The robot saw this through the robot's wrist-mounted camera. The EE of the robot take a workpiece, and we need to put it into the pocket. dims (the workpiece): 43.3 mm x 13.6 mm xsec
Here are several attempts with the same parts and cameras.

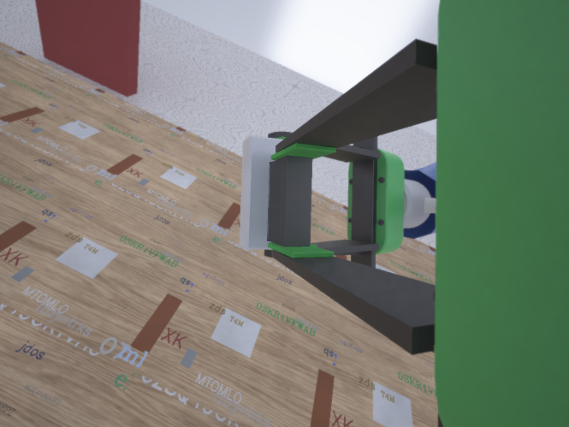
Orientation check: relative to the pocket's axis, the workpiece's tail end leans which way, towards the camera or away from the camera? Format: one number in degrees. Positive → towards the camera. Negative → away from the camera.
0

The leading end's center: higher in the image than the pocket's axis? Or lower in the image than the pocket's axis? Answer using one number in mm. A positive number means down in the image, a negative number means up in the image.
0.0

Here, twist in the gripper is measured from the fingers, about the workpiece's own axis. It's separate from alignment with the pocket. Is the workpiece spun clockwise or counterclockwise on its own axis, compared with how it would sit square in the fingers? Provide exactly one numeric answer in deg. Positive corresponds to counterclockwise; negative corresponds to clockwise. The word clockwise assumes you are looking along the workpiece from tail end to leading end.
0

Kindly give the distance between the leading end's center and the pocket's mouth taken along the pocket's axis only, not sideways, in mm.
1.2

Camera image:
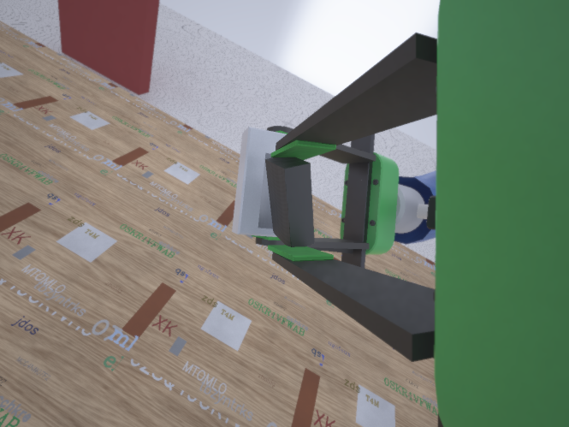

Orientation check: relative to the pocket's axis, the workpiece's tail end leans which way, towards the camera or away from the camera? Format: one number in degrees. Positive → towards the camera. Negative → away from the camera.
-3

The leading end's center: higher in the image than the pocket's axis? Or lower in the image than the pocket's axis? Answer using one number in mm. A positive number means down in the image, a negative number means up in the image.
2.3

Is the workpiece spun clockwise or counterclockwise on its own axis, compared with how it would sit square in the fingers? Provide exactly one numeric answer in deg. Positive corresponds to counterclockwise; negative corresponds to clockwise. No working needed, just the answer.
17

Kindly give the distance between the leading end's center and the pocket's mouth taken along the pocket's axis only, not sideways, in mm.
10.1

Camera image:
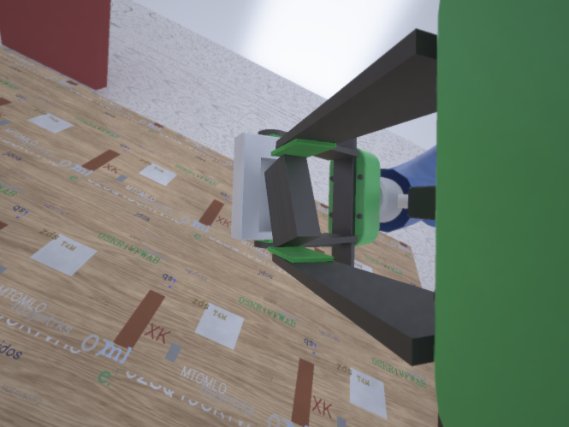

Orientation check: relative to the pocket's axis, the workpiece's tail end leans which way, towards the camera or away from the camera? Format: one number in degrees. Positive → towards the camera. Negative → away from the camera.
-4

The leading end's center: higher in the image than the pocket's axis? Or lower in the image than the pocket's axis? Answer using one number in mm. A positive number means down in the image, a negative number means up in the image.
8.0

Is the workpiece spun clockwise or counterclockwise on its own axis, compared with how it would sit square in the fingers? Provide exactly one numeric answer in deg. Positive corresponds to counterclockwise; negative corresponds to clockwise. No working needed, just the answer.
-1

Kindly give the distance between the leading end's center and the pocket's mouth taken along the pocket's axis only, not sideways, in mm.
13.0

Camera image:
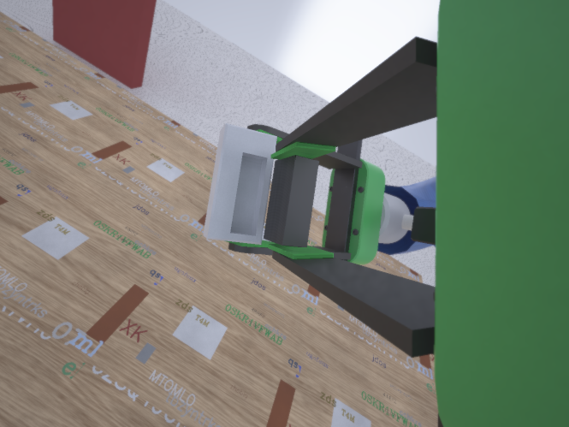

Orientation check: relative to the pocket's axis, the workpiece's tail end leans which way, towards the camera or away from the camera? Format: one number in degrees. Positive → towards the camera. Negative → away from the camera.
-3

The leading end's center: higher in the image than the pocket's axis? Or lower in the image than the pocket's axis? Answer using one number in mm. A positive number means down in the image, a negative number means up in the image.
4.5

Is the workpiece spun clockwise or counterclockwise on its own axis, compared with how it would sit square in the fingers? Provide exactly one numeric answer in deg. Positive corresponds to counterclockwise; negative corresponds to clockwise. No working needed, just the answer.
-7

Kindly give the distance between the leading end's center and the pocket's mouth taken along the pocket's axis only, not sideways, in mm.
3.4

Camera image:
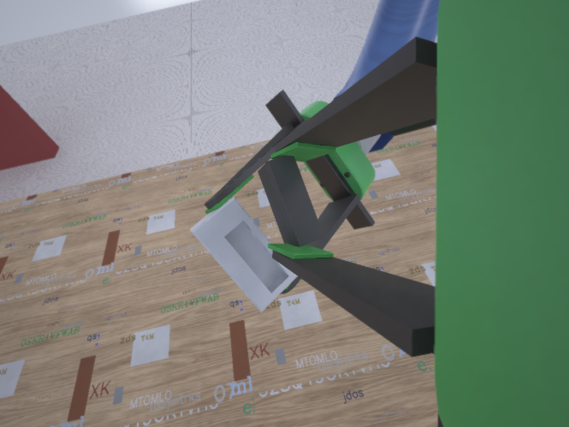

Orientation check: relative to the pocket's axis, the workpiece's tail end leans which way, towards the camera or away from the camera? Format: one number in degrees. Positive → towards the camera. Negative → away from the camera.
6

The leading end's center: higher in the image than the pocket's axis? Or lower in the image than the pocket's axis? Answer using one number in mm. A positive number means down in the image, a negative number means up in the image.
-32.5

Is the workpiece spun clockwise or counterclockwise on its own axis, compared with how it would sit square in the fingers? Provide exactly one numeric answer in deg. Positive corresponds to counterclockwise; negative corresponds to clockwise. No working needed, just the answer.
21

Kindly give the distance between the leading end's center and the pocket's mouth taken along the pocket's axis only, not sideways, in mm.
10.7

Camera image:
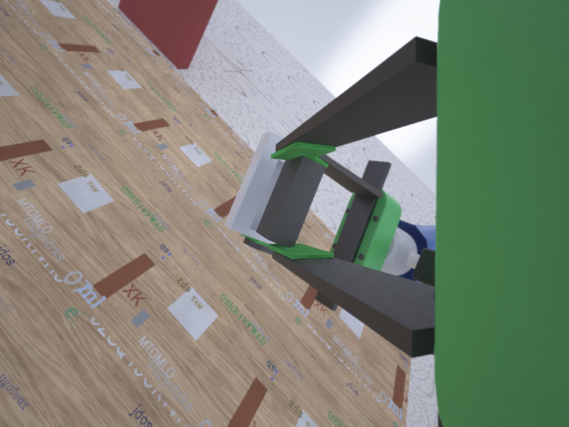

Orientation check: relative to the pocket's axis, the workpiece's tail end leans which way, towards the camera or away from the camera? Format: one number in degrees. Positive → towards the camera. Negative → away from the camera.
0

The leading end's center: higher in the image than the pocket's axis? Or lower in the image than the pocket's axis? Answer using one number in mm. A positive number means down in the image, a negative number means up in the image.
0.1

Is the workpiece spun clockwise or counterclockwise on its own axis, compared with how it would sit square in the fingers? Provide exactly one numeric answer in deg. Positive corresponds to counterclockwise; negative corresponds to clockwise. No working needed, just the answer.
-20

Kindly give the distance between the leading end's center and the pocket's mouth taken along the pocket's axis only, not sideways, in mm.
12.0

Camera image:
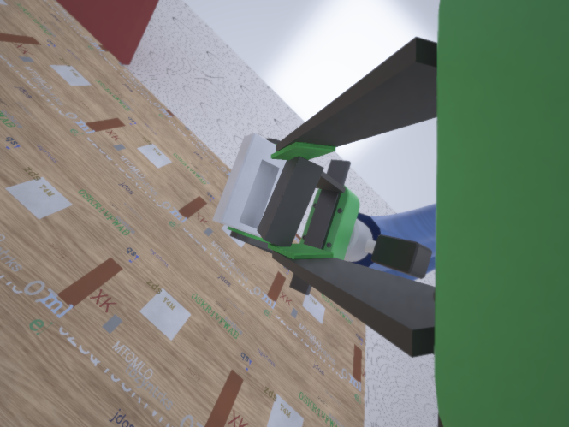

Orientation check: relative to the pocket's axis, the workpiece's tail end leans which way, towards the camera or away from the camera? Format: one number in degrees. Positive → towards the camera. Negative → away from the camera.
17

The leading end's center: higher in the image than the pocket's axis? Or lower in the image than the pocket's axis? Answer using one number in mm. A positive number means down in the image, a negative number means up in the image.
2.0

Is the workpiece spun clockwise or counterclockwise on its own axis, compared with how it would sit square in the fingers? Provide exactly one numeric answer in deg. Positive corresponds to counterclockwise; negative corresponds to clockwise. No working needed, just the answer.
-20

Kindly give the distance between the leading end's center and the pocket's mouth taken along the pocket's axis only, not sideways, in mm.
32.3

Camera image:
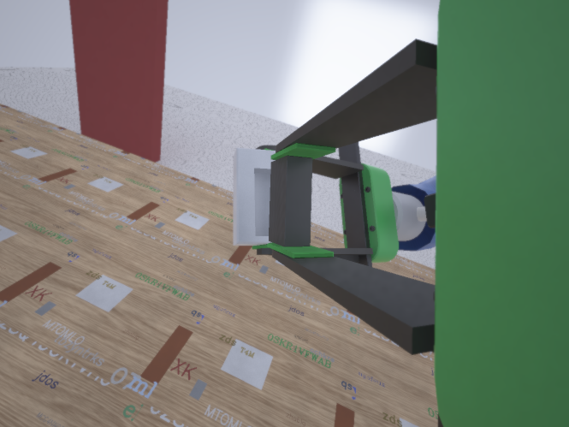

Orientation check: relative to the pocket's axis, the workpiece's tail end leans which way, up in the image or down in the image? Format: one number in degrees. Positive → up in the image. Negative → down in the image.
-12

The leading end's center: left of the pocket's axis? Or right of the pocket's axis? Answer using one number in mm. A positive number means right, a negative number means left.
3.0

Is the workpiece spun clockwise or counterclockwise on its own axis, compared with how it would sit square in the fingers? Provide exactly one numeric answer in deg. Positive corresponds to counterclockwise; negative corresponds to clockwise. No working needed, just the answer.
0

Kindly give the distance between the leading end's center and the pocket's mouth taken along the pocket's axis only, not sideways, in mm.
23.7
